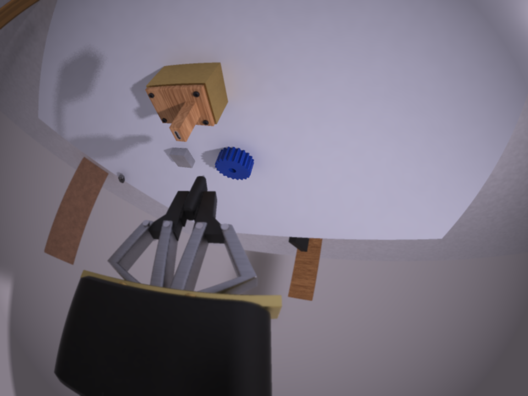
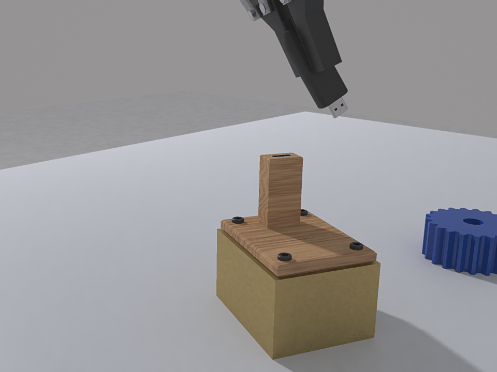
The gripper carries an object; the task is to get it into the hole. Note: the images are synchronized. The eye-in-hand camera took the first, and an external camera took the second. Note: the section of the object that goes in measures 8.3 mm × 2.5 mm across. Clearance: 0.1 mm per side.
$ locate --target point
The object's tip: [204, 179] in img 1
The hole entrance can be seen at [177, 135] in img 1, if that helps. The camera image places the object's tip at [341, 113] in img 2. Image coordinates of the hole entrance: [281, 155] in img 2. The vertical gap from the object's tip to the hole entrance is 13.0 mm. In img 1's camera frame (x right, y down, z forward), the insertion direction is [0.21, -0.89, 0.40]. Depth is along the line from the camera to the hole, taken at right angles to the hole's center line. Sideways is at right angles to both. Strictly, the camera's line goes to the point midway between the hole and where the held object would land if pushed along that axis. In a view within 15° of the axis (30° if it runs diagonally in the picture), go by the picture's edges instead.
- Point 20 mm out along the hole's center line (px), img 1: [165, 157]
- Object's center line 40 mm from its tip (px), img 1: [190, 211]
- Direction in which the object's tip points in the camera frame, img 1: [-0.01, -0.59, 0.81]
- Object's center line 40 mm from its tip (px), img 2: [296, 33]
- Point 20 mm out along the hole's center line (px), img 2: [283, 106]
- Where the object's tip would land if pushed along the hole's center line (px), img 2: [339, 142]
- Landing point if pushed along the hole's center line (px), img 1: [209, 166]

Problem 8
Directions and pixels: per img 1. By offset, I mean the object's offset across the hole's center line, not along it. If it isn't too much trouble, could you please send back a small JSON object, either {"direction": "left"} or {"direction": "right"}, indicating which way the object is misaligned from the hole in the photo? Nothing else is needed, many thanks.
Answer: {"direction": "right"}

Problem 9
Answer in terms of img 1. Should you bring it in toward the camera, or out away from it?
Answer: In toward the camera

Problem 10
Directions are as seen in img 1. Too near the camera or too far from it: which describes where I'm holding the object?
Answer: Too far from it.

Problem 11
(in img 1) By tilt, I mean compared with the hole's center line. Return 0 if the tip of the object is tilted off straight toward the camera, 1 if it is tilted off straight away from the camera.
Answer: 1

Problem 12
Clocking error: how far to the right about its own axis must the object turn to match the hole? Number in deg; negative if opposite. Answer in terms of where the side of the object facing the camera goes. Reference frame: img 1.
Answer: 0

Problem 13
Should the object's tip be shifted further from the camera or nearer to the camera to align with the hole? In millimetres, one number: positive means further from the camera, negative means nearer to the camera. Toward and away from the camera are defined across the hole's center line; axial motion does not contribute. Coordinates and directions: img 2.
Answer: -32

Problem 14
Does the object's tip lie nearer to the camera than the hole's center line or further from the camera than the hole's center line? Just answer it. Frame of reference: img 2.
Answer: Further
